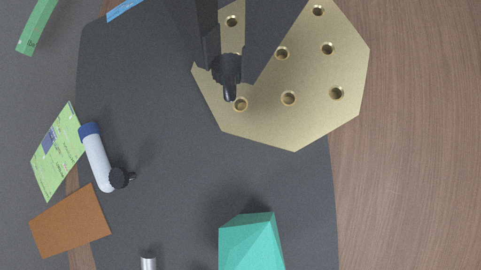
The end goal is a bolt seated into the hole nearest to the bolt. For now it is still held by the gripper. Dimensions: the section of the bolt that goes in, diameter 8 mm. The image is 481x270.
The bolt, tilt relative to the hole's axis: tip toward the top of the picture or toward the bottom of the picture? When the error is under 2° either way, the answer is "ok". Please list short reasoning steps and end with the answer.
Tip at (229, 97)
20 mm back along its center line: (229, 74)
If it were straight, that would be at (222, 89)
The difference has a component of 16.1 px toward the top of the picture
At about 1.76 px/mm, that's 16.1 / 1.76 = 9.1 mm
Its upper end leans asin(9.1 / 20) = 27° that way, so its tip points toward the bottom of the picture
Answer: Down
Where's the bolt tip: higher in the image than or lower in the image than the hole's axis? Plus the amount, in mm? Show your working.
Tip at (229, 97), hole at (240, 104)
Gap along the axis ≈ 35.7 mm
Pushed straight in, it lands at (239, 108)
Its miss has a component of 4.1 px toward the bottom of the picture
Scale that way ≈ 1.29 px/mm
Offset = 4.1 / 1.29 = 3.2 mm
Answer: Lower, 3.2 mm
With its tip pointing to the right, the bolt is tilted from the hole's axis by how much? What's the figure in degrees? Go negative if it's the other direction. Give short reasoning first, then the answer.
Tip at (229, 97)
20 mm back along its center line: (229, 74)
If it were straight, that would be at (222, 89)
The difference has a component of 6.0 px to the right
At about 1.82 px/mm, that's 6.0 / 1.82 = 3.3 mm
Its upper end leans asin(3.3 / 20) = 9° that way, so its tip points to the left
Answer: -9
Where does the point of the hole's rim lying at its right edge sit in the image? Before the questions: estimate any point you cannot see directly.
(246, 104)
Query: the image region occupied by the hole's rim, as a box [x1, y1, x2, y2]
[233, 98, 246, 110]
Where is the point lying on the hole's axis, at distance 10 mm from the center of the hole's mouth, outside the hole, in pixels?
(237, 101)
